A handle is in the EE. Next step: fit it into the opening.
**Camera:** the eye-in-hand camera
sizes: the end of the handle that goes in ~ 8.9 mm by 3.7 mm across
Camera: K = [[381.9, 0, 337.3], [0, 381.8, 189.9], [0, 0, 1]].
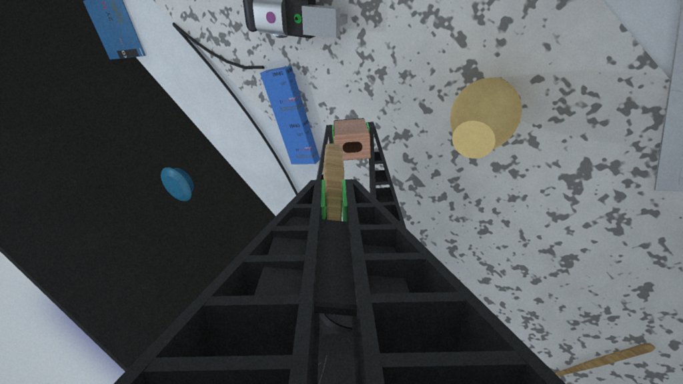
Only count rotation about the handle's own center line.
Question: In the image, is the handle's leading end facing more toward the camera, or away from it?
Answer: Away
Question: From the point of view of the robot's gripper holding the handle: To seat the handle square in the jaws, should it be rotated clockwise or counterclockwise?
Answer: Counterclockwise
